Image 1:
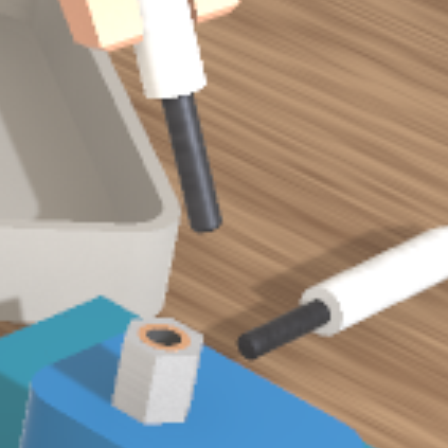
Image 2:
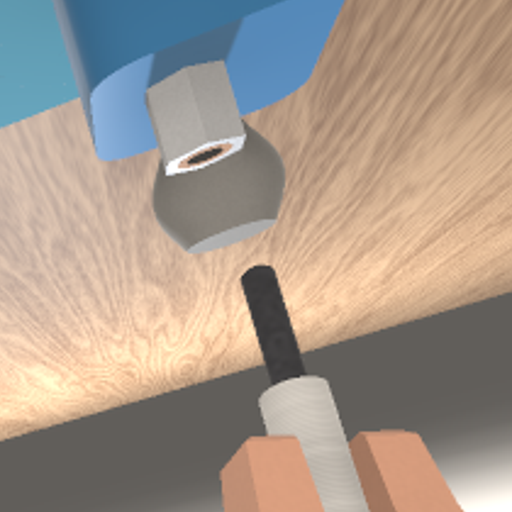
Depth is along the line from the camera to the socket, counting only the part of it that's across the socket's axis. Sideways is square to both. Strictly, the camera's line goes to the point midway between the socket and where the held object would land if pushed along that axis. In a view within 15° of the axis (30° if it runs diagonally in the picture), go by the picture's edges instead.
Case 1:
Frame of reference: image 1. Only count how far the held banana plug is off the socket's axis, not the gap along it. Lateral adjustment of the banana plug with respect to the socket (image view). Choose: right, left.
Left
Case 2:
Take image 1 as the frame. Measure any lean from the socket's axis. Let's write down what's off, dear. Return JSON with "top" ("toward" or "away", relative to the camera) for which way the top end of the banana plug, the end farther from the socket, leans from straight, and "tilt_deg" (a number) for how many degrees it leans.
{"top": "away", "tilt_deg": 12}
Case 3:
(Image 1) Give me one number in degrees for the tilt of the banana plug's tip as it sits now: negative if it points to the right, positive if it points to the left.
-23°
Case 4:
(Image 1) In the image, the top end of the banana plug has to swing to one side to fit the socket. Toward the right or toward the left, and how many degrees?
Toward the right, 23°
